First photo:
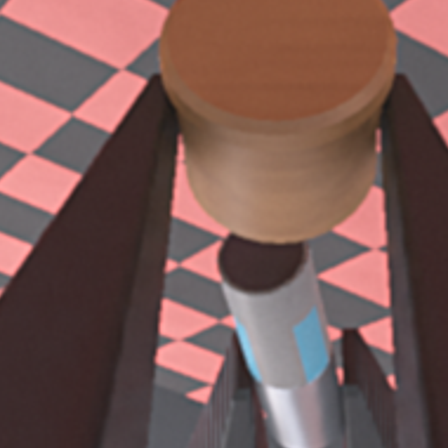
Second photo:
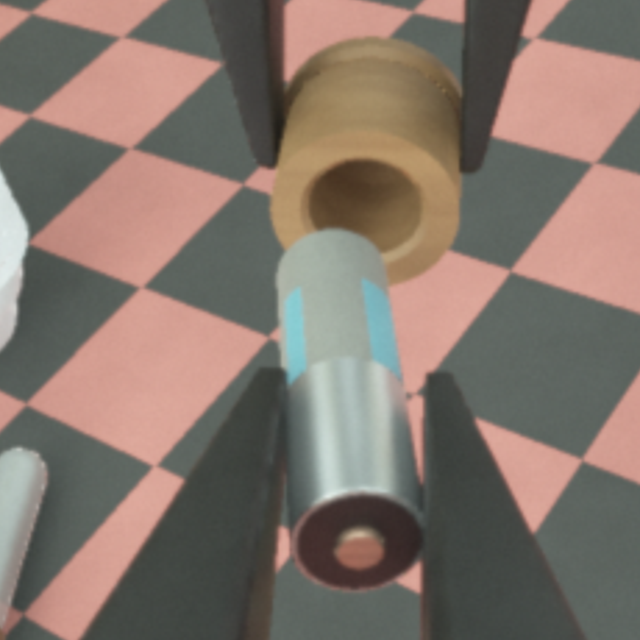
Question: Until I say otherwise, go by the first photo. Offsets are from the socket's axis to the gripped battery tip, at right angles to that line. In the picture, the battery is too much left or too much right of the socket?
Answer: Too much left

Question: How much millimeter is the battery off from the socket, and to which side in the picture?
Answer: 3 mm to the left

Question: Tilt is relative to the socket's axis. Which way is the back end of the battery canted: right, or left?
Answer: It's canted right.

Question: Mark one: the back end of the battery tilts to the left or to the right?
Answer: right

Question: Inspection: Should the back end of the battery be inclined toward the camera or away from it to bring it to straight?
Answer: The back end should be inclined 3.6° away from the camera.

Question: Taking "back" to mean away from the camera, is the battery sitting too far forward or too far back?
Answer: too far forward
